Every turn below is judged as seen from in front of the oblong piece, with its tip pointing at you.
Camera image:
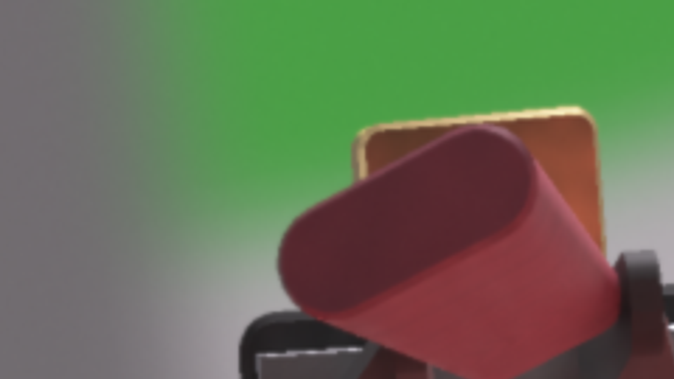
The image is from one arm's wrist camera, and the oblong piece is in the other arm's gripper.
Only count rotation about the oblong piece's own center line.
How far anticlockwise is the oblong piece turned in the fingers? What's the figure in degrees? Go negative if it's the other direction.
22
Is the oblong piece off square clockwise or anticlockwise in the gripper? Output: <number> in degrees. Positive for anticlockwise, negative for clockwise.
22
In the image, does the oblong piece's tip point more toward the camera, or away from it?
Toward
